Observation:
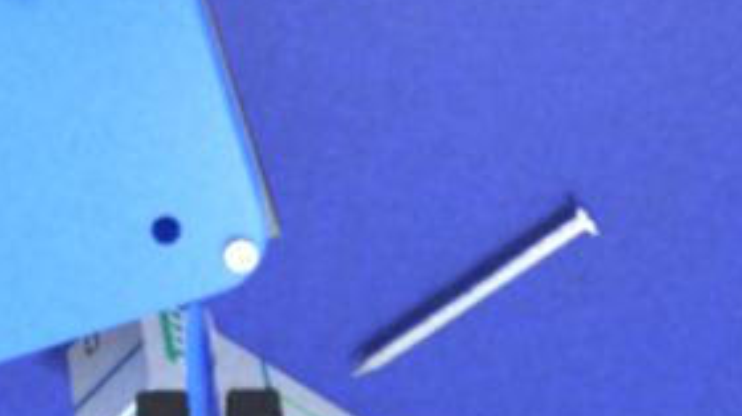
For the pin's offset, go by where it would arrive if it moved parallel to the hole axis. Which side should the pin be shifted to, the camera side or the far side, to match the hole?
The far side, 13.5 mm.

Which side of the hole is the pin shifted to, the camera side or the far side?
The camera side, 13.5 mm.

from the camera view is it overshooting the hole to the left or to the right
to the right

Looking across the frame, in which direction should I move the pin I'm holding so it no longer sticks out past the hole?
To the left.

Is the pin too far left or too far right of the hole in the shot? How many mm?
Right, 3.4 mm
